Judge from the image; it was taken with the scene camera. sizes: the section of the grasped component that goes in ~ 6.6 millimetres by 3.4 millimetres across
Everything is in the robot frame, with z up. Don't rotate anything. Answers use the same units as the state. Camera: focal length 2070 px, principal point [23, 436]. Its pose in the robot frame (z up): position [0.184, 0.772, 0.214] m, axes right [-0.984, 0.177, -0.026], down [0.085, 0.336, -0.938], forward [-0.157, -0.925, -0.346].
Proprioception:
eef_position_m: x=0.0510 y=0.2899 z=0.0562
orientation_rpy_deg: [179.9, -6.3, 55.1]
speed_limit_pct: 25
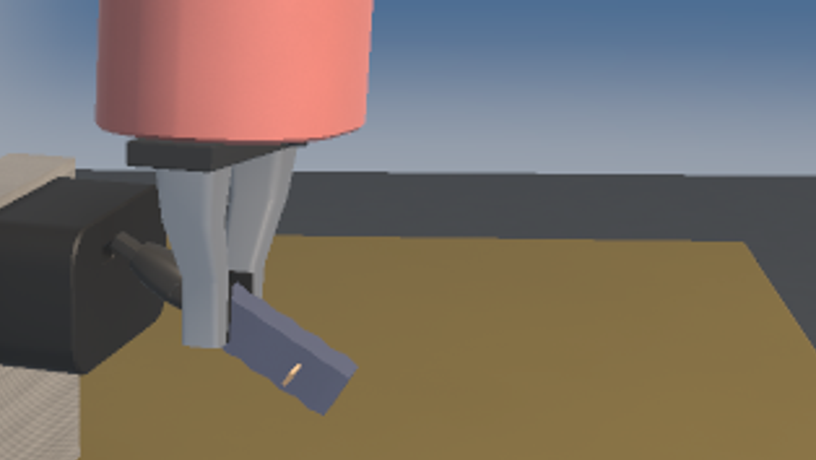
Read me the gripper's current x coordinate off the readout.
0.0510 m
